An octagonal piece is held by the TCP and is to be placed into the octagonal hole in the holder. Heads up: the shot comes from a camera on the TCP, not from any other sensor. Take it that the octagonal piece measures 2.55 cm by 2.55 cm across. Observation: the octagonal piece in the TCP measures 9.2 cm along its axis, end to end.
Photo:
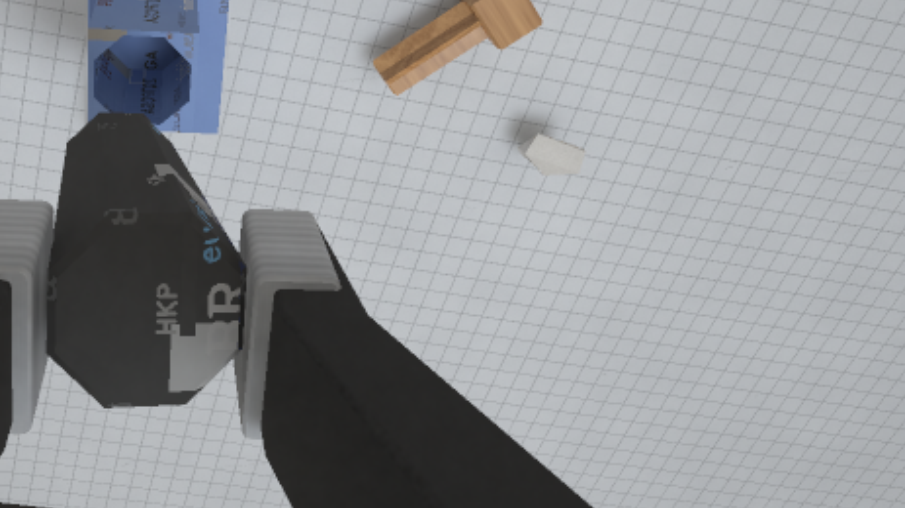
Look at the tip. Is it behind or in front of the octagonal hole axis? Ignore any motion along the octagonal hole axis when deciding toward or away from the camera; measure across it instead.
behind
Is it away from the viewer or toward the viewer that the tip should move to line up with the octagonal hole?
toward
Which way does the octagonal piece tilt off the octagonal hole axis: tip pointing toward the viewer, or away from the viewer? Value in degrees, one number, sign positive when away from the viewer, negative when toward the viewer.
20
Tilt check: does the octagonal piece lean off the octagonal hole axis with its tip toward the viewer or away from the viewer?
away
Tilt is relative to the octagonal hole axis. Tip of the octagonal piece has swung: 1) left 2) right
1
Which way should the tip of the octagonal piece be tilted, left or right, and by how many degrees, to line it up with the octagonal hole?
Right, 4 degrees
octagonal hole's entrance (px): [142, 81]
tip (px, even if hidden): [119, 163]
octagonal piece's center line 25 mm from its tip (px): [124, 187]
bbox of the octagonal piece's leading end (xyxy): [71, 116, 166, 210]
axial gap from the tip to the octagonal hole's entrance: 28.4 mm
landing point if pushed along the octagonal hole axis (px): [126, 110]
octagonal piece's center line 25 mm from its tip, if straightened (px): [111, 224]
